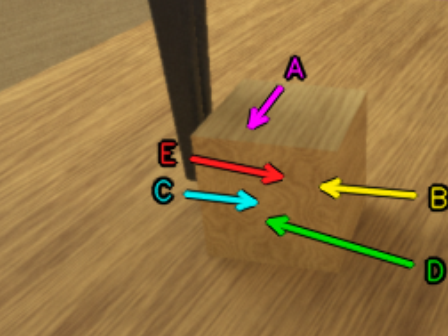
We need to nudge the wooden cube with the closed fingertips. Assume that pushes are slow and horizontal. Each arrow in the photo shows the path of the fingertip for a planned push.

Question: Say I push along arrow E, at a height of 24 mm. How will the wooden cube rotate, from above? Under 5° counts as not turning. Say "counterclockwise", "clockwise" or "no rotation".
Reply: no rotation
